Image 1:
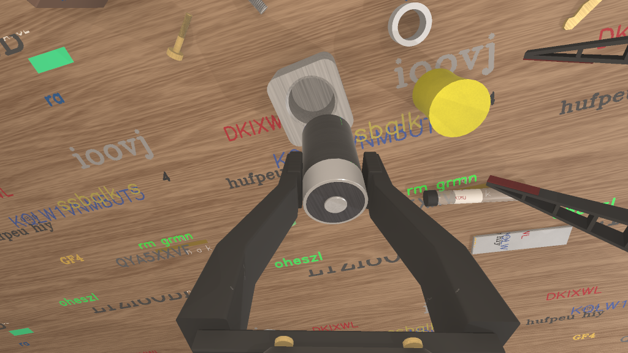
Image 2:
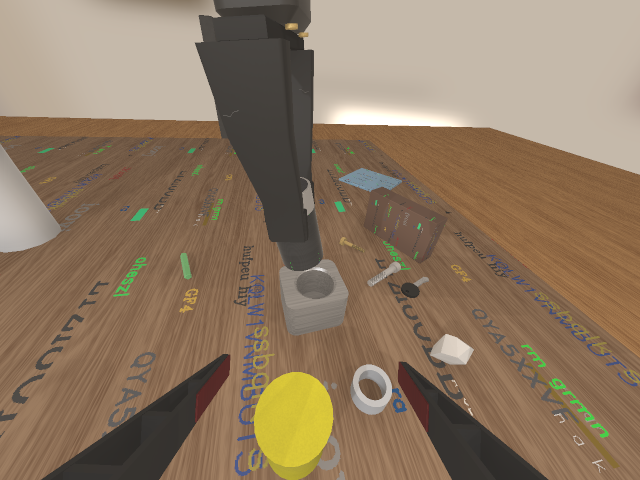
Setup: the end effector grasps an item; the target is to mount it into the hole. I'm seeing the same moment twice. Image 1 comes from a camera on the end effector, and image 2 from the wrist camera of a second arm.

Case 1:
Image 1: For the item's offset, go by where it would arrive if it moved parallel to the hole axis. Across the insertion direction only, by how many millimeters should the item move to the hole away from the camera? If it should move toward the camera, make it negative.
-10.6 mm

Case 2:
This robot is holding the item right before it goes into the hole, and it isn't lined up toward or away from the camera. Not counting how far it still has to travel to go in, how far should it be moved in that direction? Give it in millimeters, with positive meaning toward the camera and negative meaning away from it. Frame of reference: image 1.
+10.6 mm

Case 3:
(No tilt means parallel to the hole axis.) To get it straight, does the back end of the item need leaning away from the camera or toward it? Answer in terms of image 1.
Toward the camera

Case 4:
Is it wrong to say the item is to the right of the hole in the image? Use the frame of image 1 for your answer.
No

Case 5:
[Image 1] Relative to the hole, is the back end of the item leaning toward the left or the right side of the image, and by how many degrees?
Toward the right side, 3 degrees

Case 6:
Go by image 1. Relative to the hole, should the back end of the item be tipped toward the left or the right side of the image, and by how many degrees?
Toward the left side, 3 degrees

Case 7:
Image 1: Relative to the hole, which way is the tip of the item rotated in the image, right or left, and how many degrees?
Left, 3 degrees
